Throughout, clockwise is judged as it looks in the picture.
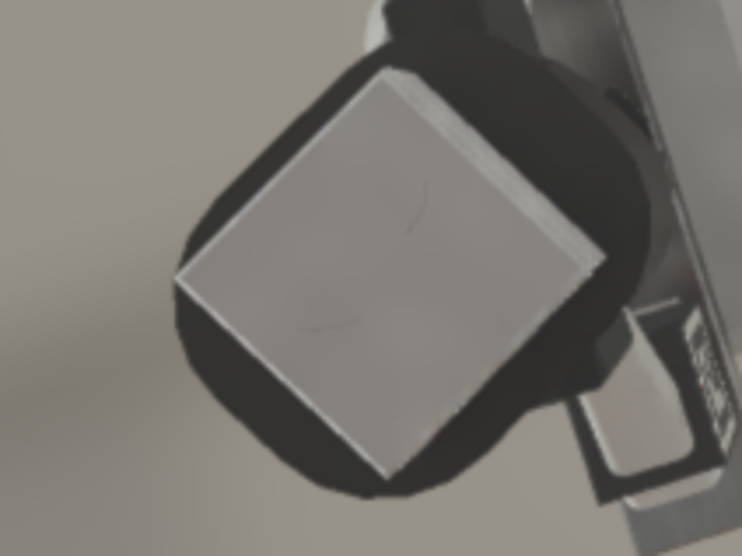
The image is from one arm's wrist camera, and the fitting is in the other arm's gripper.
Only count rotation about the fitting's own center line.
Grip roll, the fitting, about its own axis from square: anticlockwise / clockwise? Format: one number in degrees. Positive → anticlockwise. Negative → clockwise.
+28

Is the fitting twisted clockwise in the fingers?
no
